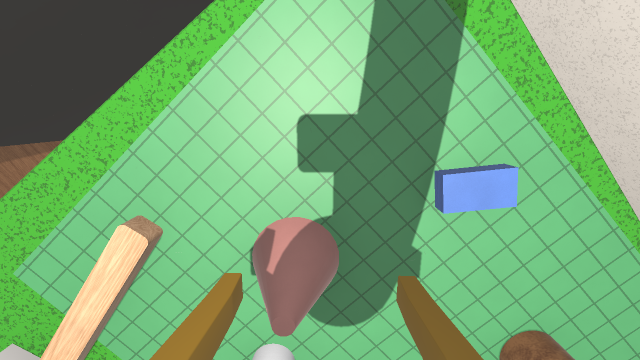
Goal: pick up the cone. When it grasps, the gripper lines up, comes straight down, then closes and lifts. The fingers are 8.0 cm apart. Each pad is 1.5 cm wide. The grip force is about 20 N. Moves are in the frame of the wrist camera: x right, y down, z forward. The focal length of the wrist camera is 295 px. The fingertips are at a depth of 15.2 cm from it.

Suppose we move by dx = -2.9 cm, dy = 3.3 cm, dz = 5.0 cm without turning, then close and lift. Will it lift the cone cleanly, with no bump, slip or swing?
Yes.
